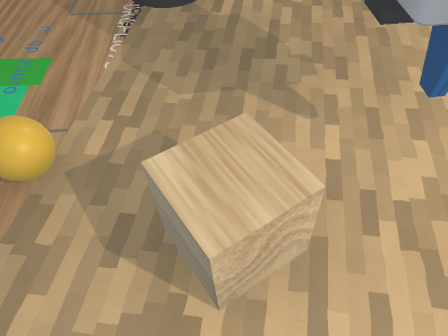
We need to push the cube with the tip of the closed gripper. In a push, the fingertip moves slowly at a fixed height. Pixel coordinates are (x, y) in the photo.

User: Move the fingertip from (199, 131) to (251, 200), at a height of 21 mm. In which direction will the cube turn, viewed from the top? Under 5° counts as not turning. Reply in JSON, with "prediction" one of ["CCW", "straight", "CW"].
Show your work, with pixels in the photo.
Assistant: In the photo, it goes mostly down.
The center of mass is at (233, 210). Projected to the push's height, it's at (233, 219).
The push's line passes right of the center of mass.
Pushing down, right of the center of mass, turns it clockwise.
Answer: {"prediction": "CW"}
